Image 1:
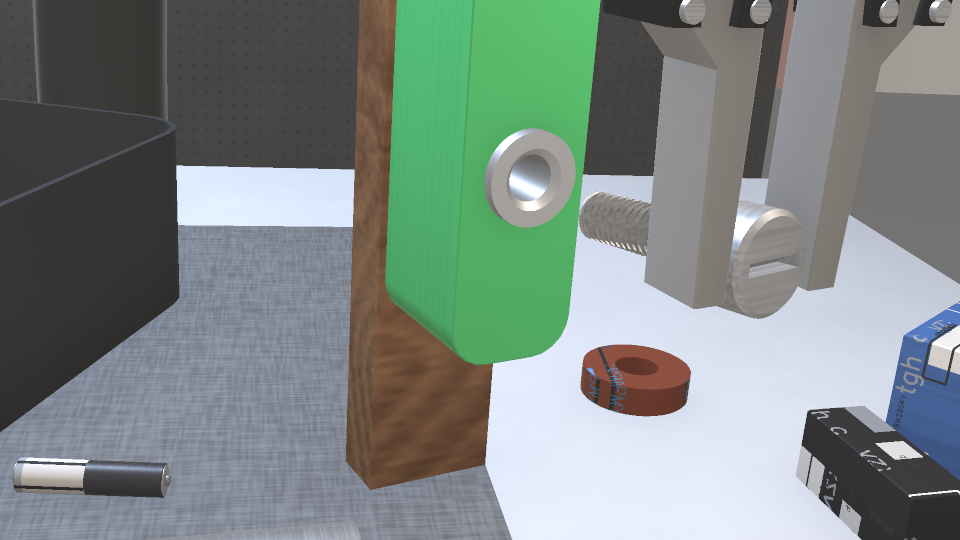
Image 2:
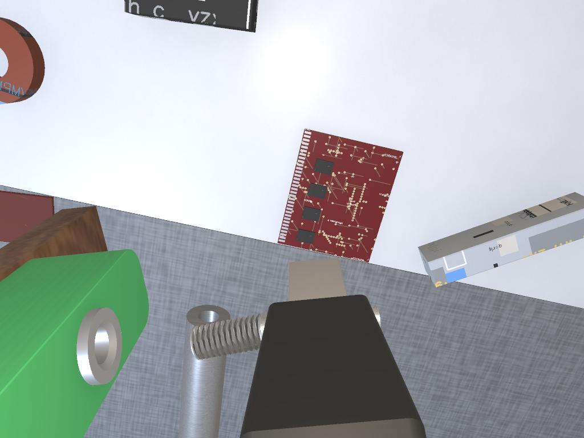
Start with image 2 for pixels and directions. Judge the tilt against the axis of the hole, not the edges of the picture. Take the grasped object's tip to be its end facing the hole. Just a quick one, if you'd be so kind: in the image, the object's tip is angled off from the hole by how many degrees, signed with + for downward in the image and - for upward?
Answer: +5°
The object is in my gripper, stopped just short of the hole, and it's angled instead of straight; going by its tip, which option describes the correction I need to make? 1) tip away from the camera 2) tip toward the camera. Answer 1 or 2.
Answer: 2
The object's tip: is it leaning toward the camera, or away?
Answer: away
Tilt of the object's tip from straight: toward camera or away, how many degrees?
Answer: Away, 8°
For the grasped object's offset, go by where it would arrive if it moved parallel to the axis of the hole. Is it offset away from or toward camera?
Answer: Away
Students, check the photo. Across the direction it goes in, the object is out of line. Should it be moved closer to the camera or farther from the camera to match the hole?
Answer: Closer
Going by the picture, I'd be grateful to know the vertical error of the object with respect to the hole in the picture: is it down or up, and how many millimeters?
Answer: Down, 2.1 mm
